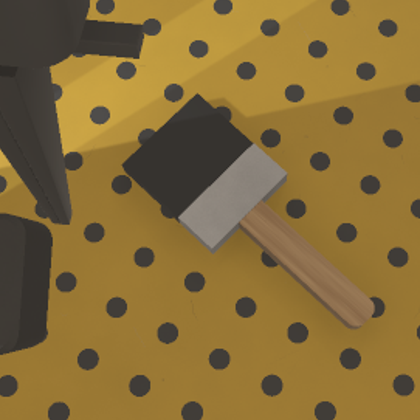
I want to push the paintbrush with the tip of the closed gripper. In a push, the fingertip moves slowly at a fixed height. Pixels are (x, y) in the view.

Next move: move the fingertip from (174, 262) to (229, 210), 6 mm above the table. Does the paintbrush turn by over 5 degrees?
No.
